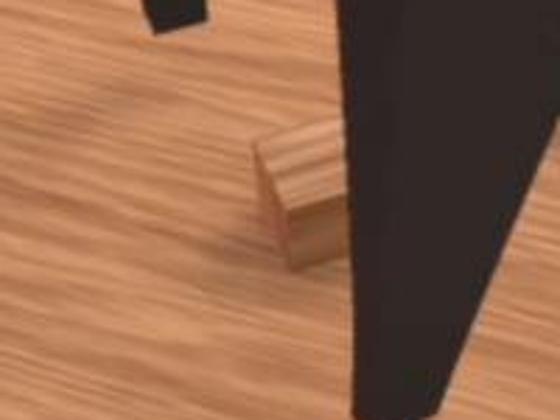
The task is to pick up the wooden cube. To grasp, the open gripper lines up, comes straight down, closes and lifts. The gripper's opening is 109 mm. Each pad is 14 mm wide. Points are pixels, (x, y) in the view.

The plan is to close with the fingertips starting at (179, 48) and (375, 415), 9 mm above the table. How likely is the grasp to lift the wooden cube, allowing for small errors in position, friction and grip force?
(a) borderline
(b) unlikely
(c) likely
c
